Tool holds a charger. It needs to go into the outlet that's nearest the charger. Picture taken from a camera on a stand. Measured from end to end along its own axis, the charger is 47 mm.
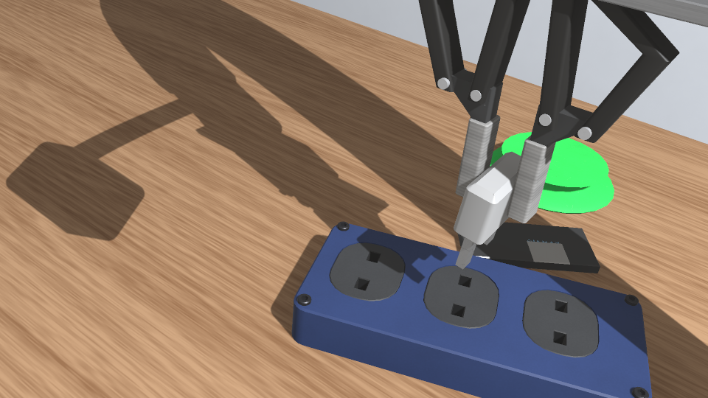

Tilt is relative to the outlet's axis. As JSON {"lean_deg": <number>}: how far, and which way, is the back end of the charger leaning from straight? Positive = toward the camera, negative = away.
{"lean_deg": 4}
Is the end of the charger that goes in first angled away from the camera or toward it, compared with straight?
away
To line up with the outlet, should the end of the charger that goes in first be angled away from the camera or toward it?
toward
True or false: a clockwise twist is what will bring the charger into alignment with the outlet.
False
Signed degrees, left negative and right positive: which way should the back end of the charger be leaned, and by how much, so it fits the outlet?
-4°
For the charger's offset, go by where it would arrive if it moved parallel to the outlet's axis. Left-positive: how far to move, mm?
0.8 mm
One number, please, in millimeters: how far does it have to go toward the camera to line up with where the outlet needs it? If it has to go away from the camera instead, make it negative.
-1.8 mm
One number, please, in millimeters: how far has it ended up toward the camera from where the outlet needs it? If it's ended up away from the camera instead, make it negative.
+1.8 mm
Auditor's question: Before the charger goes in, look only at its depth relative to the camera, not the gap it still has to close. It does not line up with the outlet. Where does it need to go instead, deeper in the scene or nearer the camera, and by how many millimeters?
Deeper in the scene, 1.8 mm
